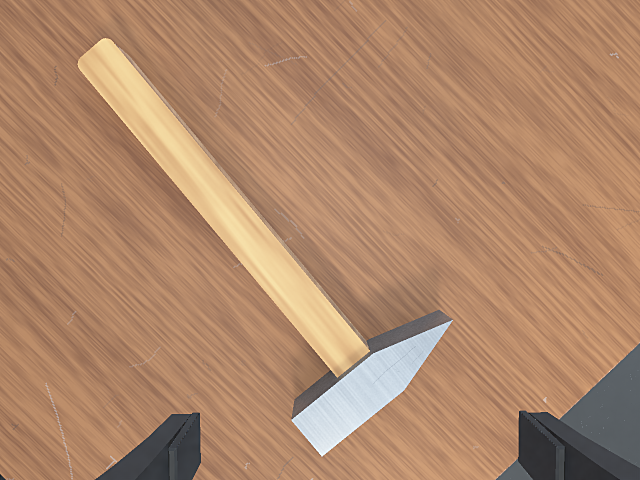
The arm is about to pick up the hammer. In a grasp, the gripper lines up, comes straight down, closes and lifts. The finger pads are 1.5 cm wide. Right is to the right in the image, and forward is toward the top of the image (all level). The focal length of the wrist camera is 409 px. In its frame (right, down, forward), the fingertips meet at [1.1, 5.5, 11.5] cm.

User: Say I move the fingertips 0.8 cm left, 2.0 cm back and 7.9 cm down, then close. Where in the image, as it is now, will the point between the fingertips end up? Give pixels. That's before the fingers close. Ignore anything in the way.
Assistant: [326, 391]

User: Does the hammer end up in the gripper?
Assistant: Yes
